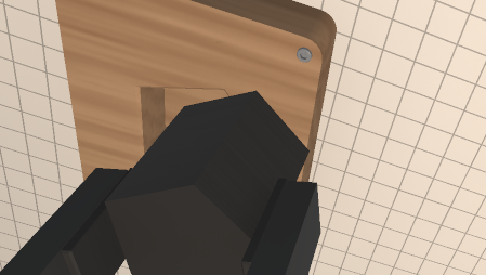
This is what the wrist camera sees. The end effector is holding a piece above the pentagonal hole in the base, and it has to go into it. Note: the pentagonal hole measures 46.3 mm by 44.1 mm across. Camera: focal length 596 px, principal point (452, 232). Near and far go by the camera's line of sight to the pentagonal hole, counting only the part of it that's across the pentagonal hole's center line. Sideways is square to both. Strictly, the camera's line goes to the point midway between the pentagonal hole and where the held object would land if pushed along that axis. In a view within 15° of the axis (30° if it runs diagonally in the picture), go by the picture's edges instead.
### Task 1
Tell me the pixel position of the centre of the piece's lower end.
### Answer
(244, 145)
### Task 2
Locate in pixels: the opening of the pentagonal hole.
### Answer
(198, 140)
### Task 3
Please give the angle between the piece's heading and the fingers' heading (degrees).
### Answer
3
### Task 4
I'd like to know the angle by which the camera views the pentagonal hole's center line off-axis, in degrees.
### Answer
43
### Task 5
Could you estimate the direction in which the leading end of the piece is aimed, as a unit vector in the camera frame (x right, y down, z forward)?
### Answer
[0.05, -0.64, 0.77]
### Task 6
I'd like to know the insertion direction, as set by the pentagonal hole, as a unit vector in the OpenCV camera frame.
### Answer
[0.08, -0.68, 0.73]
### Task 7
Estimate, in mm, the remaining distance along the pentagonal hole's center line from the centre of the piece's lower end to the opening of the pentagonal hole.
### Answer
15 mm
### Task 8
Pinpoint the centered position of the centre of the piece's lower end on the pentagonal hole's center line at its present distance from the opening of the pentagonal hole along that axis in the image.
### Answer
(181, 165)
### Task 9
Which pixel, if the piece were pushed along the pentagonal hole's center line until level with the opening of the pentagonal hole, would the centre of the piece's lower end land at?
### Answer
(259, 120)
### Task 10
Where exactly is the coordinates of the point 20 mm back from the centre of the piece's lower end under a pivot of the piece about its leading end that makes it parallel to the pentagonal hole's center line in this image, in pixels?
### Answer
(222, 184)
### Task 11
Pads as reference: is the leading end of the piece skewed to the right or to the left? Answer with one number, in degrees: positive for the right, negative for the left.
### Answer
2
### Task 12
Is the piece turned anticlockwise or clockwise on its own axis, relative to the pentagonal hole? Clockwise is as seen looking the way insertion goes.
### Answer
anticlockwise
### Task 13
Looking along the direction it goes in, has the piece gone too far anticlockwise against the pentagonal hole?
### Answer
Yes
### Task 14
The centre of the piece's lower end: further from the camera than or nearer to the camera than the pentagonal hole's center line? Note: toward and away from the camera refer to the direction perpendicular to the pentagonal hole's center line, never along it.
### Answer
nearer
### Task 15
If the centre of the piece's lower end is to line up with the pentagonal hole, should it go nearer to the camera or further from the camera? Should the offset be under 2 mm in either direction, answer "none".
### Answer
further
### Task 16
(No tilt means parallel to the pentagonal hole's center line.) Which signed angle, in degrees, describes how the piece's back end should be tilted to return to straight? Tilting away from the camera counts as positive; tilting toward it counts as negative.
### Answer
+4°
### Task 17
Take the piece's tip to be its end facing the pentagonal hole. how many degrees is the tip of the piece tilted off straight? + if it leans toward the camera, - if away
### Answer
-4°
